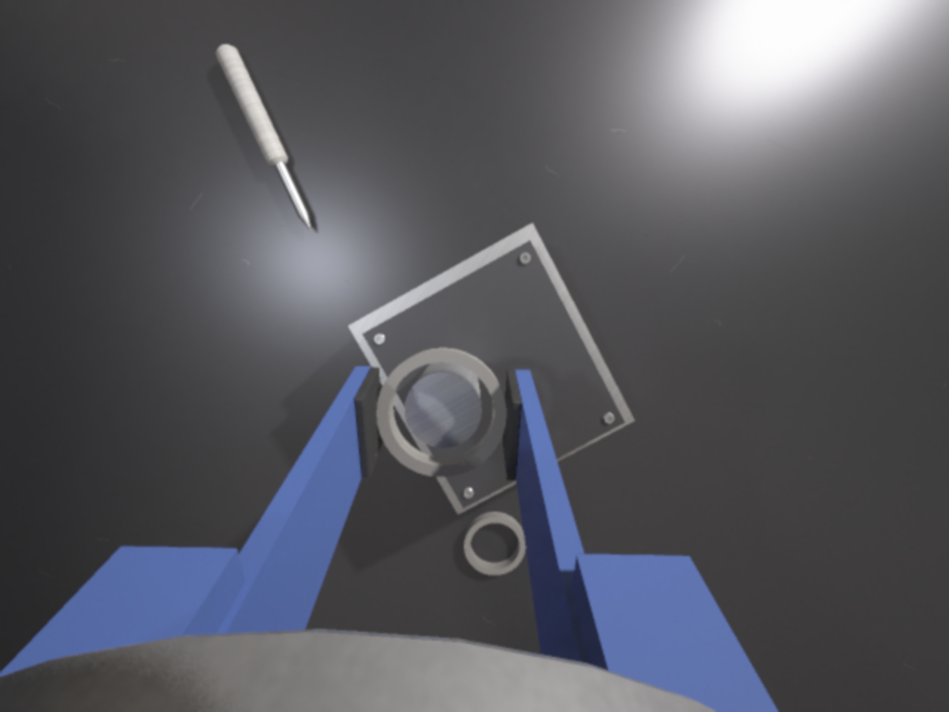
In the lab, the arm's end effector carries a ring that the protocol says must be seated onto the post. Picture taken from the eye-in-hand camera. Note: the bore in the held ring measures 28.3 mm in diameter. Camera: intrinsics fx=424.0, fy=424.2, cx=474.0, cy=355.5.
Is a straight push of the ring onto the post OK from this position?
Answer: Yes. It's lined up and straight, so slide it straight on.
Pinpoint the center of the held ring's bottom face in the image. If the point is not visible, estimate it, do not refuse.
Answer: (443, 408)
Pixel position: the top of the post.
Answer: (443, 410)
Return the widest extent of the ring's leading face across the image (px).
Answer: 122 px
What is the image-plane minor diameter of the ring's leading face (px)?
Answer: 119 px
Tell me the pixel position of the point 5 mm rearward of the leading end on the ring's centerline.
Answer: (442, 413)
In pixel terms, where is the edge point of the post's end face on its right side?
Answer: (481, 410)
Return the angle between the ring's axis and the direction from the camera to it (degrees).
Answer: 14 deg
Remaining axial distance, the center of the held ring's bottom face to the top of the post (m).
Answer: Can't tell exactly when looking along the axis: about 0.0000 to 0.0120 m. A side view would help.
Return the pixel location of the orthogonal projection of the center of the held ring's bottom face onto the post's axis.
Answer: (442, 411)
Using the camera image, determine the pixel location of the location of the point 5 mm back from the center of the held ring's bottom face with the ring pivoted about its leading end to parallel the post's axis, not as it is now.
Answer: (442, 413)
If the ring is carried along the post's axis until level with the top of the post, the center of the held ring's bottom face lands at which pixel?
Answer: (443, 407)
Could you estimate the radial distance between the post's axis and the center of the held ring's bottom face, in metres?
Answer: 0.0007 m
